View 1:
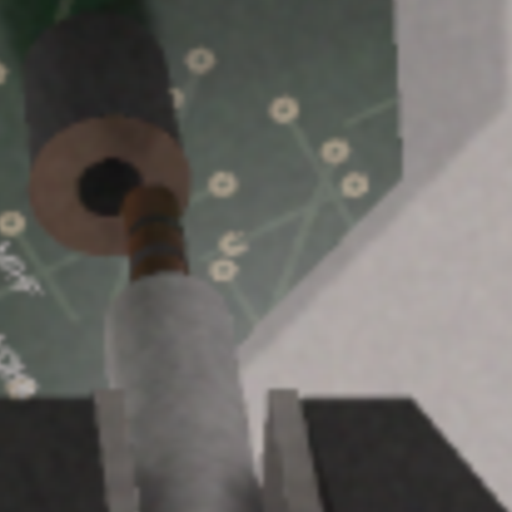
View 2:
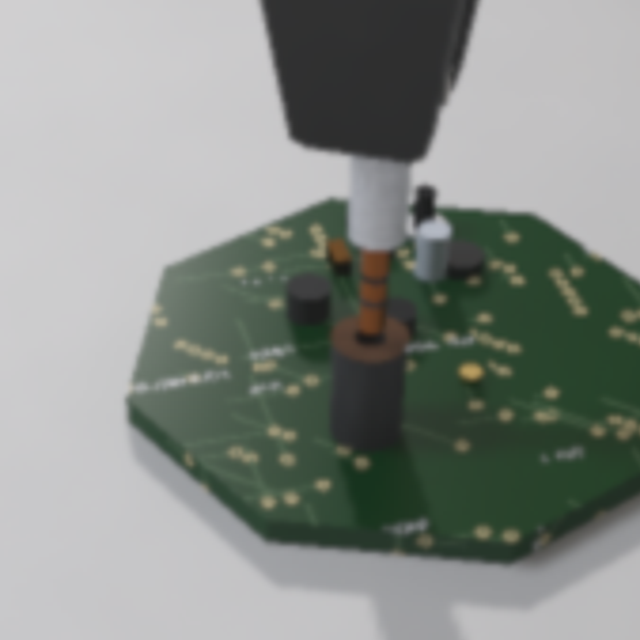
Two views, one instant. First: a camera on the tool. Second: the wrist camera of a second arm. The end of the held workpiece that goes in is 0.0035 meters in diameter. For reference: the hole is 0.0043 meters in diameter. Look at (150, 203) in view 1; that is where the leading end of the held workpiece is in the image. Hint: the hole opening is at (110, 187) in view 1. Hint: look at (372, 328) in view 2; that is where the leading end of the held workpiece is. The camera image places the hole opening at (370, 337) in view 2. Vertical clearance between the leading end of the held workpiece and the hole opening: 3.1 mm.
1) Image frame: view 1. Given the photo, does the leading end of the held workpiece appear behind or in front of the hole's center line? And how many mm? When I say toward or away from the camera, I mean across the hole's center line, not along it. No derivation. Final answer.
0 mm
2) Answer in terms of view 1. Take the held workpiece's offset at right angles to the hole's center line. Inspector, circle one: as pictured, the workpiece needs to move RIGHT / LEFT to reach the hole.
Left
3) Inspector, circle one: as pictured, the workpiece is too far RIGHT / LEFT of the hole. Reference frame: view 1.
Right
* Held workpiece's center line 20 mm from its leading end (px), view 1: (174, 385)
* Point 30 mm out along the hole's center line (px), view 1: (148, 466)
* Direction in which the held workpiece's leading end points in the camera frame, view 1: [0.00, -0.53, 0.85]
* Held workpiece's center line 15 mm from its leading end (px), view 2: (377, 226)
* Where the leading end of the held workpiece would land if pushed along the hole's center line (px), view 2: (371, 348)
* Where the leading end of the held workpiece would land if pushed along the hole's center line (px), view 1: (146, 178)
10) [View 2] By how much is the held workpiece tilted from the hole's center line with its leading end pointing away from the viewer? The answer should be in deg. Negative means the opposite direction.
-1
